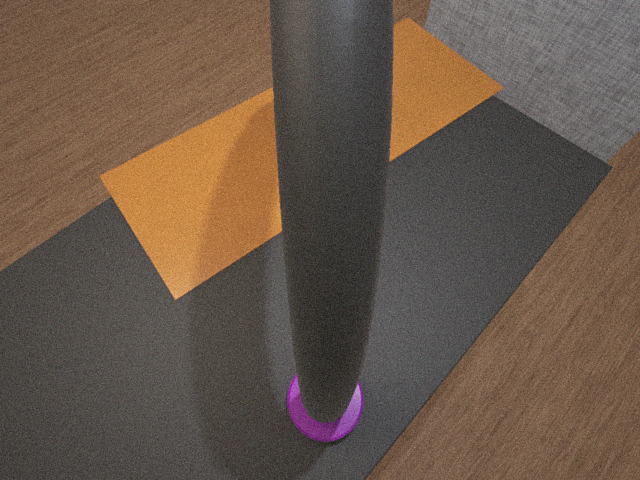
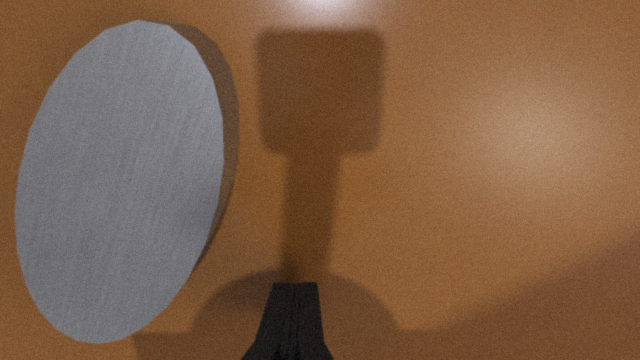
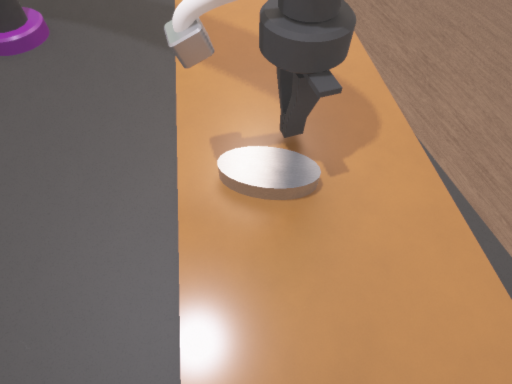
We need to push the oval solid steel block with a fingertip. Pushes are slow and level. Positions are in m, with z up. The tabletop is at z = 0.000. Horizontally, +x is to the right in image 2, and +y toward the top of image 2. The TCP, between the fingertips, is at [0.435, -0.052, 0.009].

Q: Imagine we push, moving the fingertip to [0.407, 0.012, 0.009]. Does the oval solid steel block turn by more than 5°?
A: Yes.
